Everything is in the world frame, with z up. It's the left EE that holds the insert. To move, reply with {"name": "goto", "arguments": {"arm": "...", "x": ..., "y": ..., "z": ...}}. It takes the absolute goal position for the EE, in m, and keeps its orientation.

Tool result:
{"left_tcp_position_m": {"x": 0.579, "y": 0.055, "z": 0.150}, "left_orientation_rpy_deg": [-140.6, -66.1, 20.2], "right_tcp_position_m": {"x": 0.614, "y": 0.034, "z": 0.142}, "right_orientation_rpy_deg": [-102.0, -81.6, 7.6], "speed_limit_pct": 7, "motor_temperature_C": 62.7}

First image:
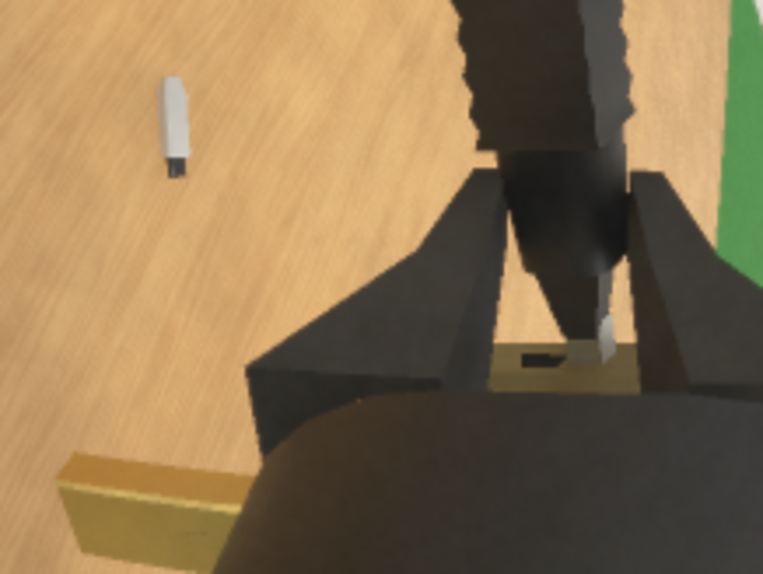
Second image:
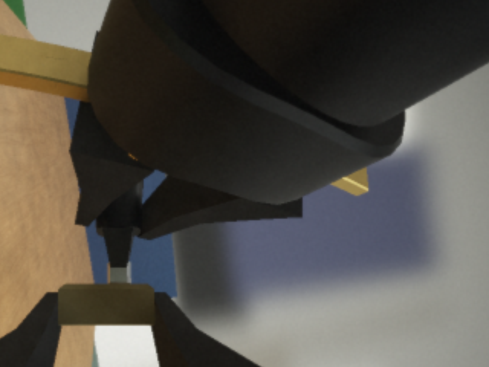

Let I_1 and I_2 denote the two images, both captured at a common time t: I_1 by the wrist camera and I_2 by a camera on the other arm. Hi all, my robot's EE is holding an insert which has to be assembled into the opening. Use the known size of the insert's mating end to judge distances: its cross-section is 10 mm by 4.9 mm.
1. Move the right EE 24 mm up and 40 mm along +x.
{"name": "goto", "arguments": {"arm": "right", "x": 0.654, "y": 0.034, "z": 0.166}}
